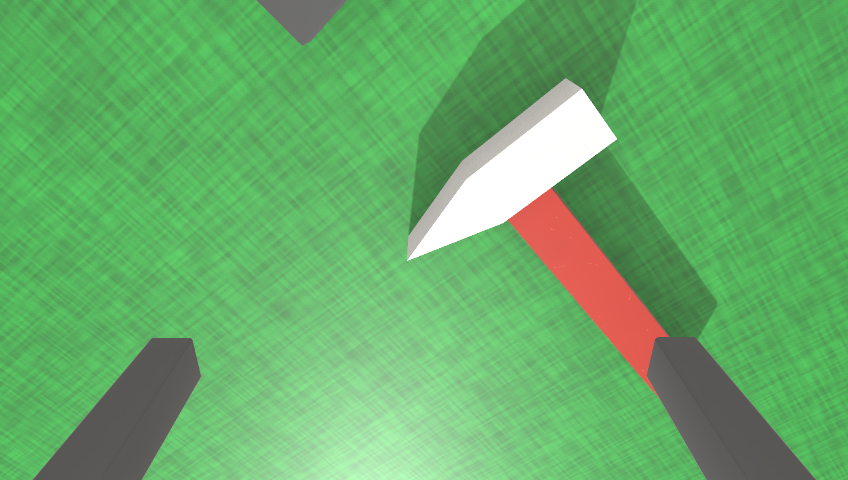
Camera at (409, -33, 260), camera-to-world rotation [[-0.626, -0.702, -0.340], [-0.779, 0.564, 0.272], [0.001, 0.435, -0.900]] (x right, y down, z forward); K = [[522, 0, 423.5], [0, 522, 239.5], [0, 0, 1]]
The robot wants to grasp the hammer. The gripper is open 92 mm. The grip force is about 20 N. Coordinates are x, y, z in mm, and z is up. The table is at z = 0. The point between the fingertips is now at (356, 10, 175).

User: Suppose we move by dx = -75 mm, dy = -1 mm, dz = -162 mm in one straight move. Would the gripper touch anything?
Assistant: Yes.

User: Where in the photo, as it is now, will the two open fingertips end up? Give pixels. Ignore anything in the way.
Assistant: (427, 249) and (600, 249)

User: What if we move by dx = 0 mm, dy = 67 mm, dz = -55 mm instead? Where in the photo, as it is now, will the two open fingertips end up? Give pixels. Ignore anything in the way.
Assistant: (128, 354) and (404, 353)
